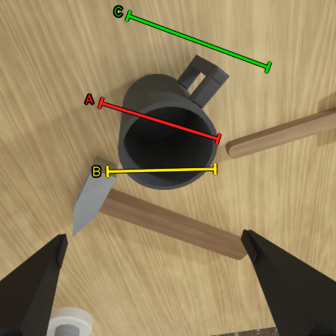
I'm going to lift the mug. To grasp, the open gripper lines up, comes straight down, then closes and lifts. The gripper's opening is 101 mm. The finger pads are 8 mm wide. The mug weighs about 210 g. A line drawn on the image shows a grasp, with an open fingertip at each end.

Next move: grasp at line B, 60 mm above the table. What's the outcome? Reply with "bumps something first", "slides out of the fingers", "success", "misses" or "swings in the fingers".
slides out of the fingers
